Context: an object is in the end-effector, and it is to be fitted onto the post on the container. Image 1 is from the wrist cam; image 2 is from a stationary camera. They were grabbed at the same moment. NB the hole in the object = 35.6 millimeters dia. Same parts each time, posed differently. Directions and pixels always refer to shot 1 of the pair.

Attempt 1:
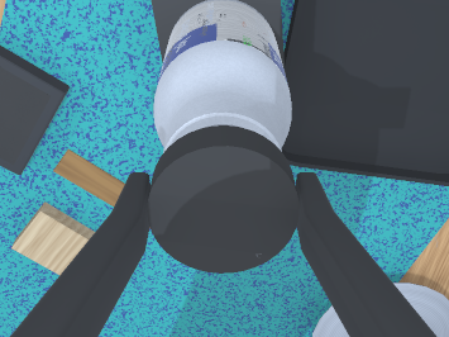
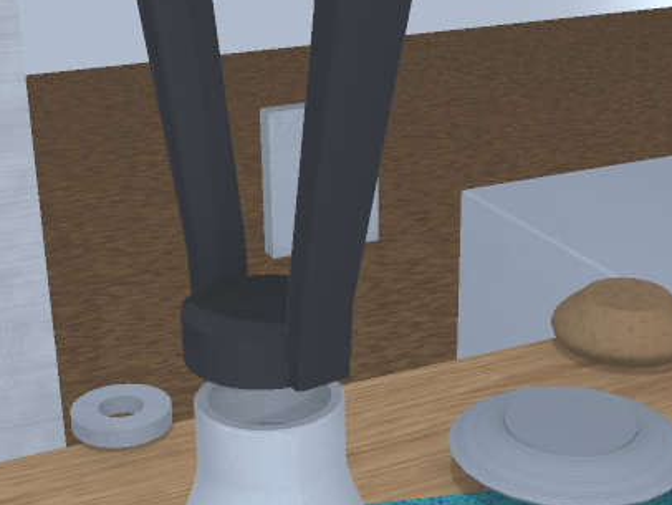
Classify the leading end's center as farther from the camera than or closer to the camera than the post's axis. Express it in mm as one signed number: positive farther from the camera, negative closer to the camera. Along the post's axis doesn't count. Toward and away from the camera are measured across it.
0.0
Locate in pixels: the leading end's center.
(223,190)
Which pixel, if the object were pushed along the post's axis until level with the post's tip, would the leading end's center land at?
(223,170)

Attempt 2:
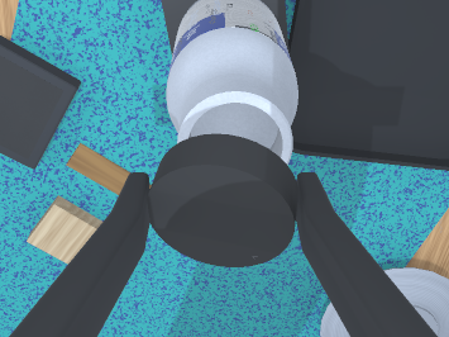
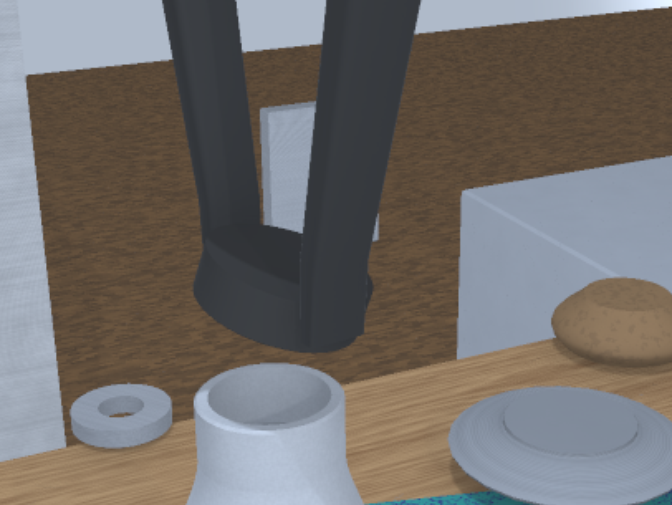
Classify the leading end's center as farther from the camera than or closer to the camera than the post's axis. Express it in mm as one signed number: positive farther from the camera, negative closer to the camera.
+0.9
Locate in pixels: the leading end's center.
(227,189)
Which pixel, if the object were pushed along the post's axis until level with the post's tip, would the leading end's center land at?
(226,150)

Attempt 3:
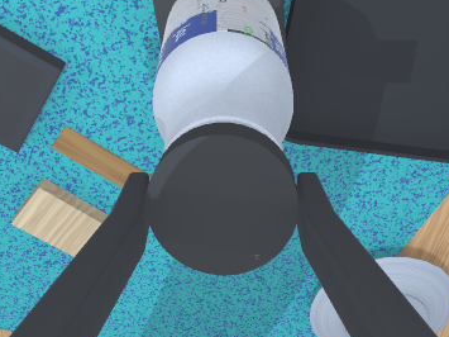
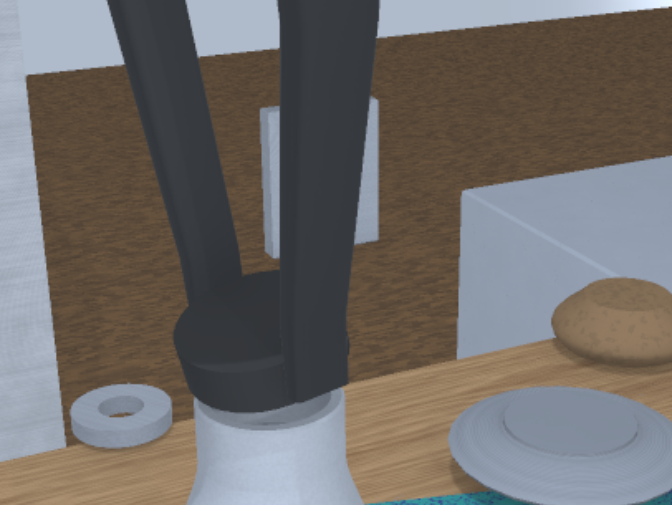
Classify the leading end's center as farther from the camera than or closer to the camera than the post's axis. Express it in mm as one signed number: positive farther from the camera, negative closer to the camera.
0.0
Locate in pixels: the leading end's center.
(224,191)
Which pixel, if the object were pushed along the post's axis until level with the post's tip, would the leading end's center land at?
(224,172)

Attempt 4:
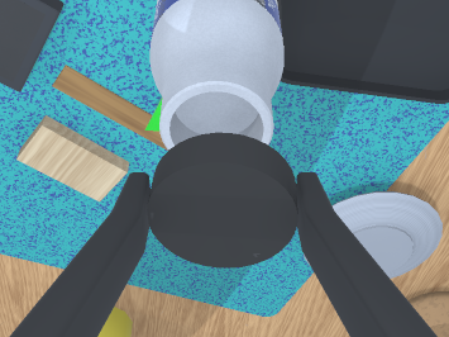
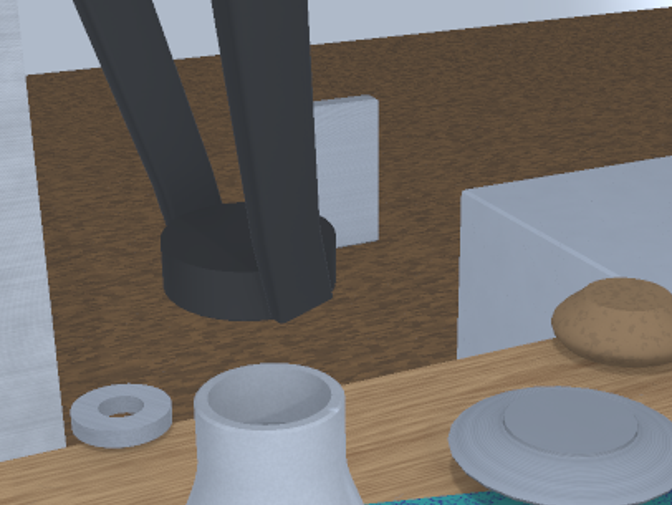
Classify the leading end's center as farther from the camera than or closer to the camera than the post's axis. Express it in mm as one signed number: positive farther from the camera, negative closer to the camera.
-2.6
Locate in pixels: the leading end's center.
(224,189)
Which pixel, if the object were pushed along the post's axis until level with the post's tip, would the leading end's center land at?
(224,124)

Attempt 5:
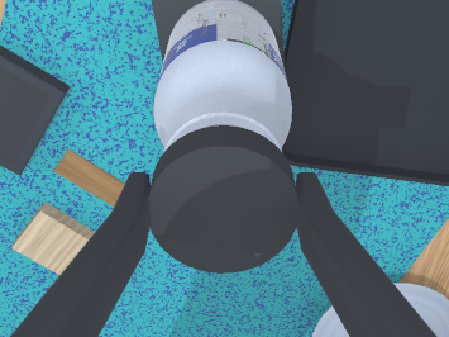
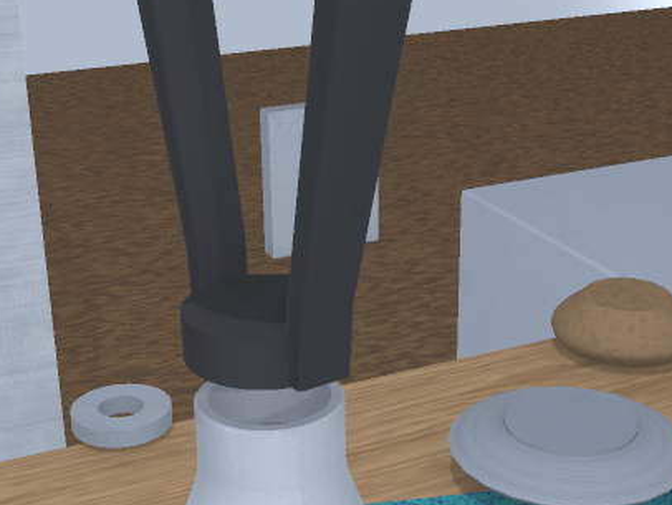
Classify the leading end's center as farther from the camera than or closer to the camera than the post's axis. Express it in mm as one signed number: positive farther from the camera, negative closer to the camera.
0.0
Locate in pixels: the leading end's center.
(223,190)
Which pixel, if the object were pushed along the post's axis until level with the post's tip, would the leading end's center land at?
(223,170)
